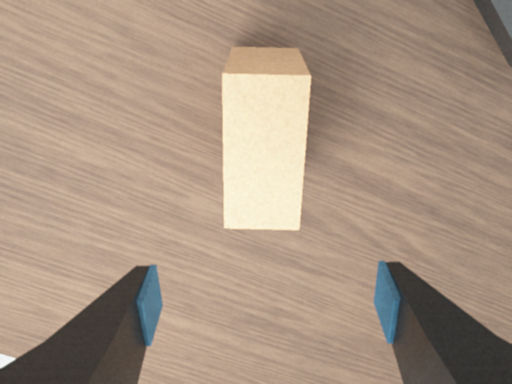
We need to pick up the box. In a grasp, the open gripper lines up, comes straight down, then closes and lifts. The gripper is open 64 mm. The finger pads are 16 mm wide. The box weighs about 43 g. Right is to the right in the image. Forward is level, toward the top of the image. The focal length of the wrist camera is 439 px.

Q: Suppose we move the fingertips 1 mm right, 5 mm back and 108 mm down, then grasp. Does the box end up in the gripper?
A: Yes.

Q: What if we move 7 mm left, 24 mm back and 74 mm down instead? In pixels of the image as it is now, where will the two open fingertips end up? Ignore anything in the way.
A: (182, 224) and (317, 222)

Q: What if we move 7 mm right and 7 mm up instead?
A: (180, 300) and (406, 297)
